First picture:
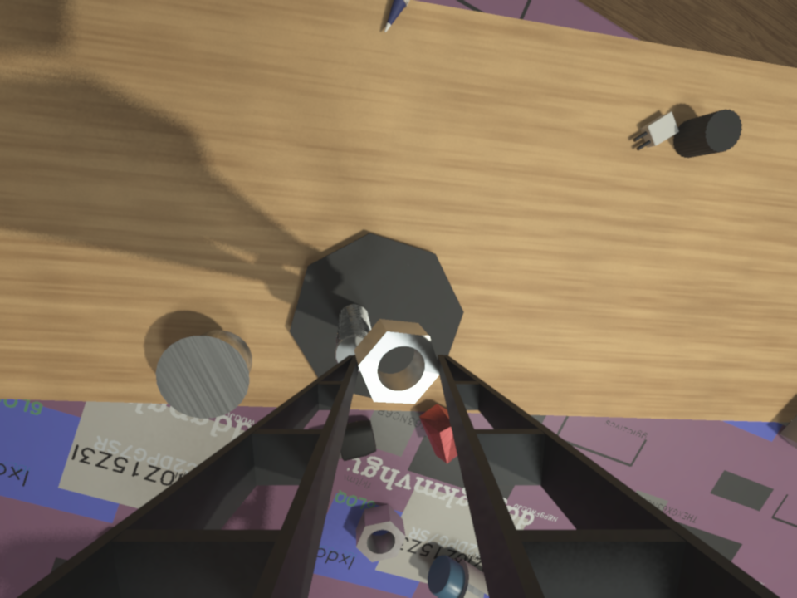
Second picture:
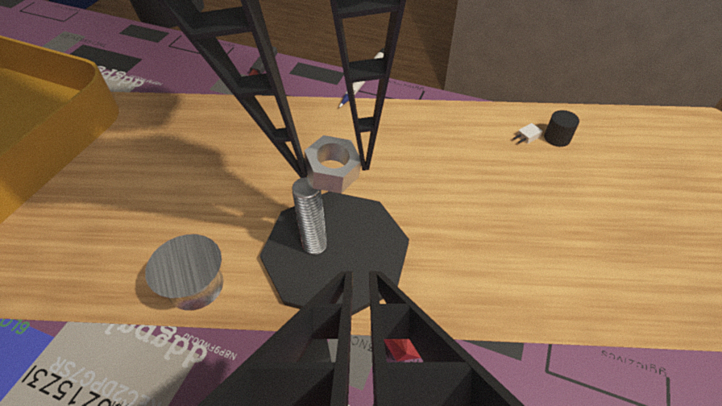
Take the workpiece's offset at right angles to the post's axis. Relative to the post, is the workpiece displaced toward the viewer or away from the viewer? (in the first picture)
Toward the viewer

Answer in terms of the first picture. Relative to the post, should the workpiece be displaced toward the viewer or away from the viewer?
Away from the viewer

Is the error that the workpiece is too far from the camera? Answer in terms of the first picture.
No

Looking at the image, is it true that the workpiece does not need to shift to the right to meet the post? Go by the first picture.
Yes

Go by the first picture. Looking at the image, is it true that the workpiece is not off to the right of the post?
No

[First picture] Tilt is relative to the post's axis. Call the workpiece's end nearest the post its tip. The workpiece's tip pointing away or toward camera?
toward

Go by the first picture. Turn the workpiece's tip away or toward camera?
away

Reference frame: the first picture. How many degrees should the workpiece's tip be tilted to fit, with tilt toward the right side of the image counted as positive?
6°
